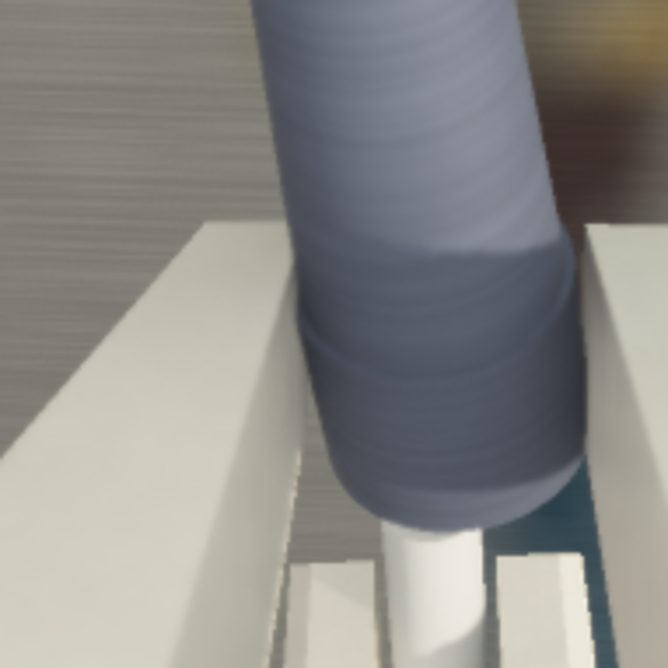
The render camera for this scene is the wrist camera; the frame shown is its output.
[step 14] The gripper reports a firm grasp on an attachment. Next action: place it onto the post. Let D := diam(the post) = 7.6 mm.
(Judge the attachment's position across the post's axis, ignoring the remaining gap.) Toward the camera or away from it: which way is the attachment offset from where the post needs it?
Toward
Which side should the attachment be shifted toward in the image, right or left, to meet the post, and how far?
Left, 2.5 mm
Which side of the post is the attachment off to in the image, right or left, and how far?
Right, 2.5 mm
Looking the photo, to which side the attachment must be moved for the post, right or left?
Left
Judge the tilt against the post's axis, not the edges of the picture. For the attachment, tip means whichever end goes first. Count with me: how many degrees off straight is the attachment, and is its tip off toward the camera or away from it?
7 degrees, away from the camera.
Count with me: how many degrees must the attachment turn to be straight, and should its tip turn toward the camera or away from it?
7 degrees, toward the camera.
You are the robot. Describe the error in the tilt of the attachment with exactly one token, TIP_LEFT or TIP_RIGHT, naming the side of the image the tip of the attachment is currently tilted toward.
TIP_RIGHT
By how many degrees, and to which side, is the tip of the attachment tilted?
5° to the right
